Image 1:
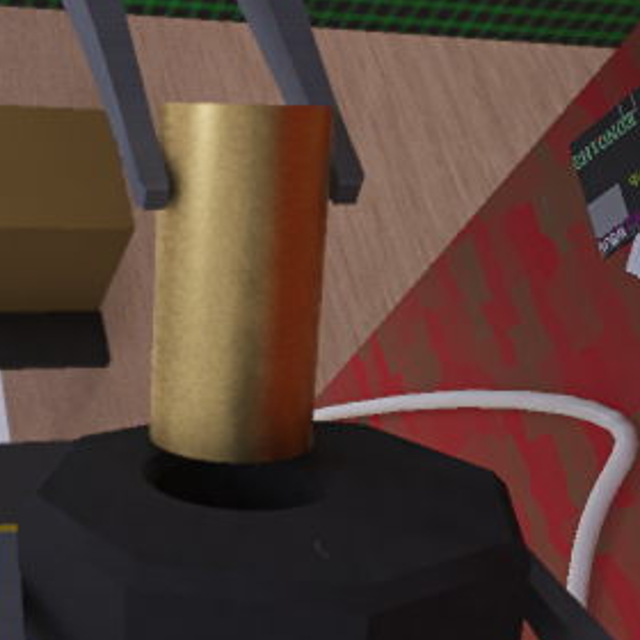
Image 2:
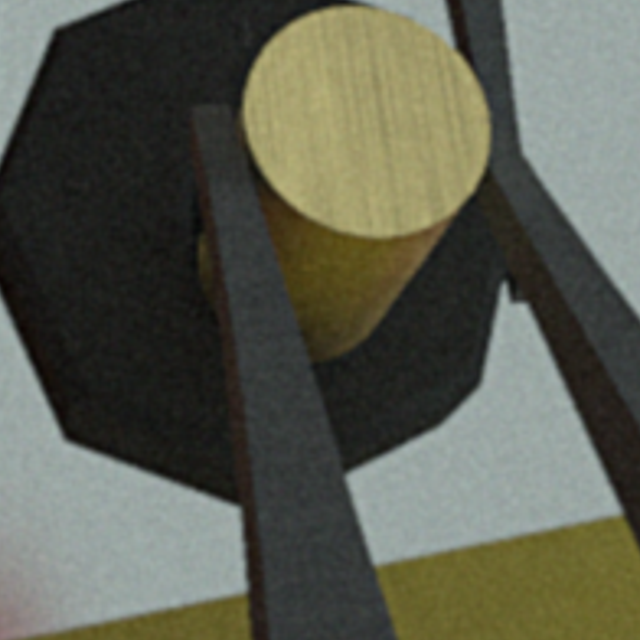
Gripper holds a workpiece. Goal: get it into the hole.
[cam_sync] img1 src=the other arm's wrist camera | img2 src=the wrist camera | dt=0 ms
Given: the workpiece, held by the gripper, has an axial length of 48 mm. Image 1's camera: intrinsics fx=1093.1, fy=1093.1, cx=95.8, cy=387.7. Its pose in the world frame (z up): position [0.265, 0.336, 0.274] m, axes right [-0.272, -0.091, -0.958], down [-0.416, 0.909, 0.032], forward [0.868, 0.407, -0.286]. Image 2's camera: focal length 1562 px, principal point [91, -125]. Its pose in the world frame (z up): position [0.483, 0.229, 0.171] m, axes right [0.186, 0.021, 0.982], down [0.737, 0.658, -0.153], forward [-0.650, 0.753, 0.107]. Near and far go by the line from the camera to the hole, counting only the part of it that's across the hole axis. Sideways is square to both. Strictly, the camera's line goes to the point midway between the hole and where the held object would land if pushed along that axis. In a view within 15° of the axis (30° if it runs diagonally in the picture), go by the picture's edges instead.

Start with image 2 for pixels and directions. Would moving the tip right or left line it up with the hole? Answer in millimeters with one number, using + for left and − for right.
3.3
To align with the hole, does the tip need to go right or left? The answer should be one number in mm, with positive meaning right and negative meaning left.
-3.3
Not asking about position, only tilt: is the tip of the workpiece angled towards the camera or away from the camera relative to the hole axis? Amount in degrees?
Away, 2°
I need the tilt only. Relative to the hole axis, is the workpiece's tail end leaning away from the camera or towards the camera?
Towards
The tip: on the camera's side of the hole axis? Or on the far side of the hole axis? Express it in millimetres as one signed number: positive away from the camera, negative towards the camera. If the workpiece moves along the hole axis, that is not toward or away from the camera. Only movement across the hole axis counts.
-6.3
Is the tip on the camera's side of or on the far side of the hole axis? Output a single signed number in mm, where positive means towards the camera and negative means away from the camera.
6.3
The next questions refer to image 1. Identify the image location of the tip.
[230, 437]
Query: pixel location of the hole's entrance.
[240, 473]
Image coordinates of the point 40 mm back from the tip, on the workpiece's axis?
[243, 164]
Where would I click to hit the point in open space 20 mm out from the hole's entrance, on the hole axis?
[246, 337]
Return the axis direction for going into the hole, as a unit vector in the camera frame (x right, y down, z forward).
[-0.01, 0.96, 0.27]
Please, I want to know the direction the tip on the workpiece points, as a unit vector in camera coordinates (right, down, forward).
[-0.02, 0.97, 0.25]
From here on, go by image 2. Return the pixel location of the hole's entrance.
[286, 217]
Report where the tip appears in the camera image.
[294, 264]
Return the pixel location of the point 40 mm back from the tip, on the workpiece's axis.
[352, 147]
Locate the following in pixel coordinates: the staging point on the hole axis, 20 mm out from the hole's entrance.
[313, 157]
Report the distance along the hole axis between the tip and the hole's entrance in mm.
3.0 mm
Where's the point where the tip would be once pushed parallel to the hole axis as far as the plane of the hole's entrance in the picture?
[290, 272]
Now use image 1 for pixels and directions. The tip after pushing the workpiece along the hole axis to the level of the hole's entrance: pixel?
[229, 456]
